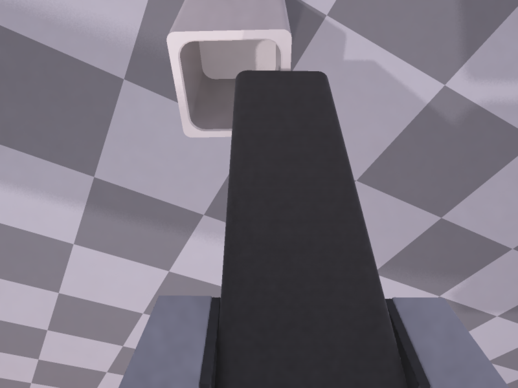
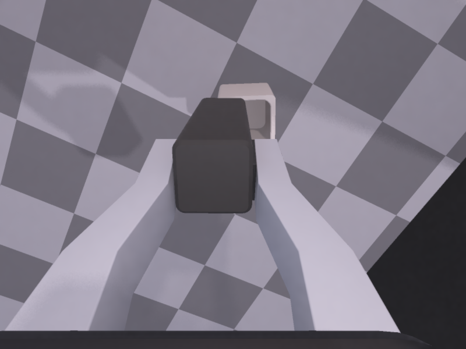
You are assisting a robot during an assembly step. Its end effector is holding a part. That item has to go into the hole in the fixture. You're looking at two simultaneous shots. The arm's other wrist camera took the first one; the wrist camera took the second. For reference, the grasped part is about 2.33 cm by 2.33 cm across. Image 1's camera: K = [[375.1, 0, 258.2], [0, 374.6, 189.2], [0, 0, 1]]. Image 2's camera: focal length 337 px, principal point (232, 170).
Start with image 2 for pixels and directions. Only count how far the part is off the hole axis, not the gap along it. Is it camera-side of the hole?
Yes.
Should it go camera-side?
No.
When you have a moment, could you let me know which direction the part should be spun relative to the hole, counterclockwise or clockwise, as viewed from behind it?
Counterclockwise
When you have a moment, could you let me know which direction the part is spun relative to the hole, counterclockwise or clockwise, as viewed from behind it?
Clockwise
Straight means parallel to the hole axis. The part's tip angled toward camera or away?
away
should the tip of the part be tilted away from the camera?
no
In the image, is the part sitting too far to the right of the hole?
No
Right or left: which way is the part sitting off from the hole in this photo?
left
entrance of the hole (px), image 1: (232, 89)
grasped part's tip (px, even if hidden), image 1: (279, 108)
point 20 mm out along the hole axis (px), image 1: (228, 130)
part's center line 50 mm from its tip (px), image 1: (292, 269)
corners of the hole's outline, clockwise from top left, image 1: (177, 42), (281, 39), (279, 128), (191, 130)
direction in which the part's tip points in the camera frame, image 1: [-0.01, -0.72, 0.69]
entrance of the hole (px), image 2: (246, 124)
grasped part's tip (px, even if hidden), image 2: (223, 119)
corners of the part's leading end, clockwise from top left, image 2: (202, 99), (243, 99), (242, 139), (203, 138)
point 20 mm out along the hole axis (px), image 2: (248, 136)
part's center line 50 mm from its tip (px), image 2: (218, 146)
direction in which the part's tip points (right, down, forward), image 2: [0.01, -0.35, 0.94]
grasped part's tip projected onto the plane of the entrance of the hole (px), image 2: (223, 118)
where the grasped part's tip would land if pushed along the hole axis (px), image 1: (279, 101)
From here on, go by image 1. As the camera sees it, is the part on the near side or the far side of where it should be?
the far side
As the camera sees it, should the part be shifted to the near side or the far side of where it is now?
the near side
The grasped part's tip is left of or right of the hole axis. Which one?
right
